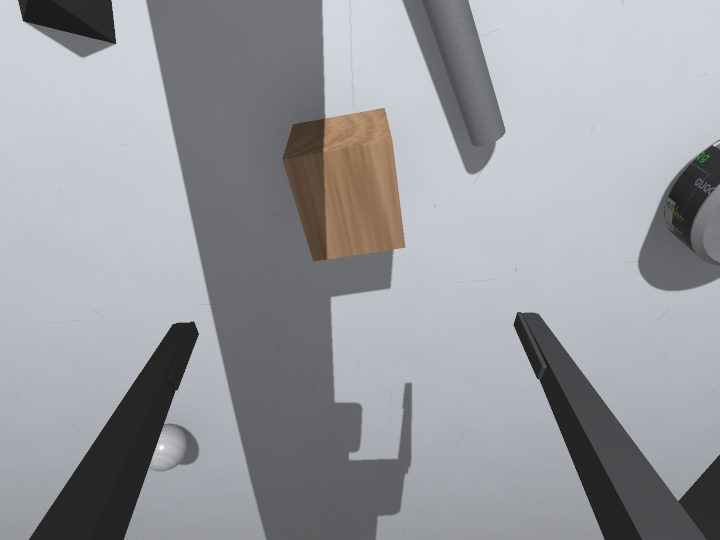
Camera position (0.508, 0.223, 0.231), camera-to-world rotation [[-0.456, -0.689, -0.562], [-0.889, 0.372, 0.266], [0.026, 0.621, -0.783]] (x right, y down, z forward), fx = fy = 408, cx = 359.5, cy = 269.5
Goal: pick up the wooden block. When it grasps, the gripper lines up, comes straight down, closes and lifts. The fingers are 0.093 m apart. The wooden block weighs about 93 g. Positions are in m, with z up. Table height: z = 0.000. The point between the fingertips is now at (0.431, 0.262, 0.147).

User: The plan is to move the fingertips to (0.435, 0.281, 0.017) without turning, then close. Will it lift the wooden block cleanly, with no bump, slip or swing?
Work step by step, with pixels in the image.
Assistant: Open fingertips: (232, 160) and (402, 156)
Their height above the table: 0.017 m
Way in: clear.
The fingers overlap it by 0.031 m from their tips.
Width at the pads: 0.054 m
Once gripped, the pads press on it about 15° from head-on.
Weight: about 93 g
Center of mass: (348, 185), 0.013 m horizontally from the middle of where it's gripped
The pads can hold that.
Answer: Yes

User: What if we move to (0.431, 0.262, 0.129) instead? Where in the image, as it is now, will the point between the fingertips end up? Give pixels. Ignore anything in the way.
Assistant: (355, 282)

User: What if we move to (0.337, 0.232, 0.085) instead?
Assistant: (487, 328)

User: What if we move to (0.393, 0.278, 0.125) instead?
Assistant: (361, 354)

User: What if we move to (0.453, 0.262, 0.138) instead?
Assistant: (319, 249)
